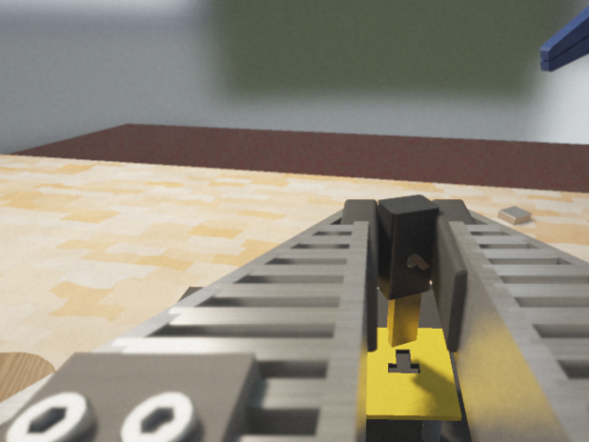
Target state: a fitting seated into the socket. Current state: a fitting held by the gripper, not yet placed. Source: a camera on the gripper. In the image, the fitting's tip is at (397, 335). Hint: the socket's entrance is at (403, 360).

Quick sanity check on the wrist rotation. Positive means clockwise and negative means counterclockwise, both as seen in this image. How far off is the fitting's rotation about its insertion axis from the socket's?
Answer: -25°
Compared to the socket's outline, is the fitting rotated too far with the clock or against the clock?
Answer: against
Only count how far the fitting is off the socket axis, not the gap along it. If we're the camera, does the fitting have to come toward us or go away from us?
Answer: toward us
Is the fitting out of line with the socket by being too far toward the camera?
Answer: No
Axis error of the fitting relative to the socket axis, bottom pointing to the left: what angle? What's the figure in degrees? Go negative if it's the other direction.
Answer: +2
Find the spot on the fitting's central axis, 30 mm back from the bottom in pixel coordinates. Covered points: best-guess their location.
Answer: (405, 237)
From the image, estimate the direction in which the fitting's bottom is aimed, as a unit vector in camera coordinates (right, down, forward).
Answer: [-0.03, 0.89, 0.45]
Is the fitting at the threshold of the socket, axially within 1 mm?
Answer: No
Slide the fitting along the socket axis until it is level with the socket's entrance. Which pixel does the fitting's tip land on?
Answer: (397, 355)
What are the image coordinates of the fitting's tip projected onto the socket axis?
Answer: (404, 340)
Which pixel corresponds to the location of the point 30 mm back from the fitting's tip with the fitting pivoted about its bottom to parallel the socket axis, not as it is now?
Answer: (401, 238)
